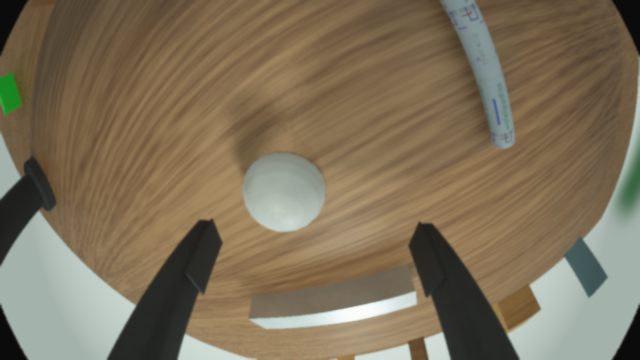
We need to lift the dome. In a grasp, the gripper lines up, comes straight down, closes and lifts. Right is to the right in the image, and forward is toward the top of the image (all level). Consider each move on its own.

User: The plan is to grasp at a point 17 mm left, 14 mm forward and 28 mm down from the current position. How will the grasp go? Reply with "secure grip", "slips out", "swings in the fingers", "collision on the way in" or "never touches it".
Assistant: slips out

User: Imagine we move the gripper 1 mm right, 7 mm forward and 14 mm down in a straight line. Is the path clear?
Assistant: Yes.

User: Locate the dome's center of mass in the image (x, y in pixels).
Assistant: [282, 199]
